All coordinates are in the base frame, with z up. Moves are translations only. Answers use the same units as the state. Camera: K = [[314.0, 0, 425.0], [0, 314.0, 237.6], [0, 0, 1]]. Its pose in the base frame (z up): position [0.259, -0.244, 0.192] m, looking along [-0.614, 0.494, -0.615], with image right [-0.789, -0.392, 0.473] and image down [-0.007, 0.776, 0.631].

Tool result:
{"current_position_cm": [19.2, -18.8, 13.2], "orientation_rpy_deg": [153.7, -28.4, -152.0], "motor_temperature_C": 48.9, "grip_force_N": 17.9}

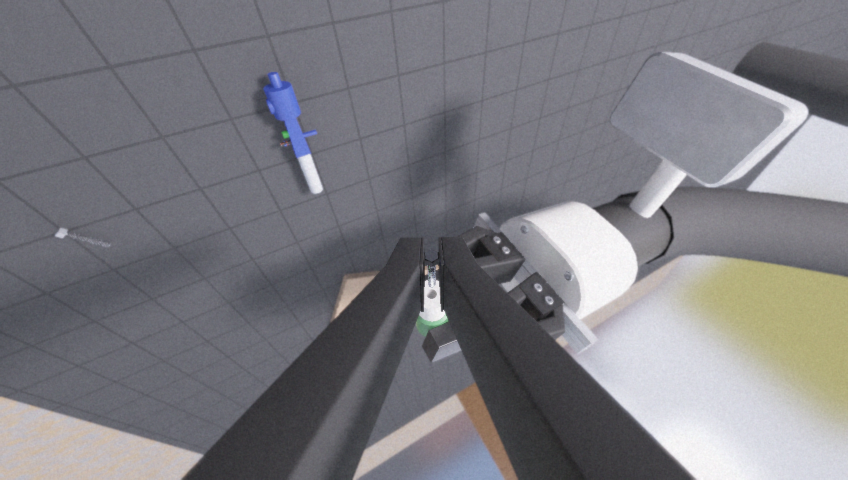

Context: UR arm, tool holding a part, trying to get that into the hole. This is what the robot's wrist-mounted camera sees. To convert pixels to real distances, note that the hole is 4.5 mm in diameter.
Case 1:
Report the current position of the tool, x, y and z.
[19.2, -18.8, 13.2]

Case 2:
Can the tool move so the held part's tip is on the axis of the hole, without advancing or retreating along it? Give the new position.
[19.1, -18.9, 13.0]
